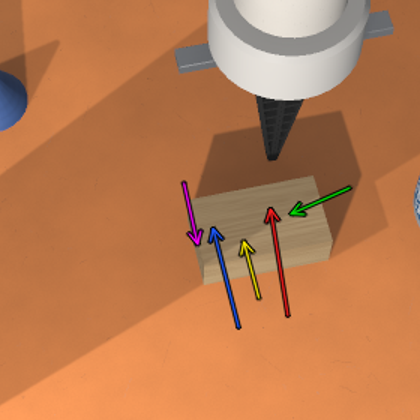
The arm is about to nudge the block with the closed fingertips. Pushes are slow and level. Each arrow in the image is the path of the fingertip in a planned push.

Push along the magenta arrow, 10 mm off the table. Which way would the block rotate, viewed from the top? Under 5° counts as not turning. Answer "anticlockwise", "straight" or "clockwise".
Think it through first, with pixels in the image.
The push goes from (183, 182) to (197, 243).
In the image, it goes mostly down.
The center of mass is at (258, 230).
The push's line passes left of the center of mass.
Pushing down, left of the center of mass, turns it counterclockwise.
Answer: anticlockwise
